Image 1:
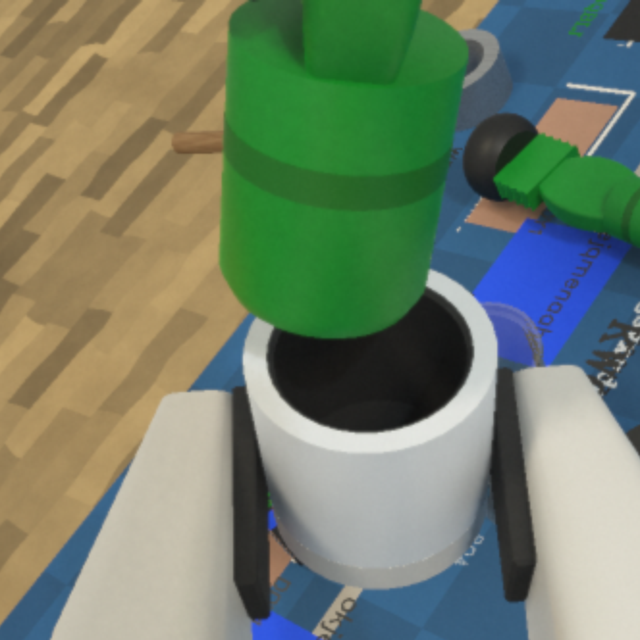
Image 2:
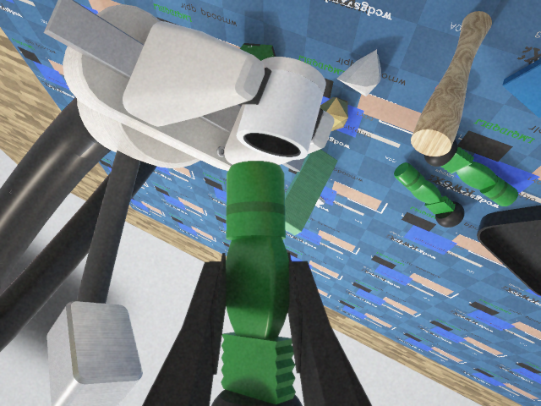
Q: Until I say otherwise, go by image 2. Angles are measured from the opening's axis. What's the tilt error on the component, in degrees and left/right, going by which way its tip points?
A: 16° left
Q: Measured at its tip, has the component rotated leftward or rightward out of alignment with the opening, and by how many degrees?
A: Leftward, 16°
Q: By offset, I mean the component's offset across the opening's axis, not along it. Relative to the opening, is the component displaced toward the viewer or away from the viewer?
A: Toward the viewer
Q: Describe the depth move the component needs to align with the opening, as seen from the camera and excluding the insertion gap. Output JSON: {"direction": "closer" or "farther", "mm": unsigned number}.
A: {"direction": "farther", "mm": 2.4}
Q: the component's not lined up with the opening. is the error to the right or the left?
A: to the left
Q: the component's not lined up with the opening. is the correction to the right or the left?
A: to the right
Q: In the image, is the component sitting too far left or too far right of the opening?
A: Left
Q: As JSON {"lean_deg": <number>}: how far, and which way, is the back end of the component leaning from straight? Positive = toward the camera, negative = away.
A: {"lean_deg": 3}
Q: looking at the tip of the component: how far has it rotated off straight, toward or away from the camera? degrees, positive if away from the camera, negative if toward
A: +3°
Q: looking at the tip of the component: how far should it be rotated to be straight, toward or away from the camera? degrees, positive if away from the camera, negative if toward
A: -3°
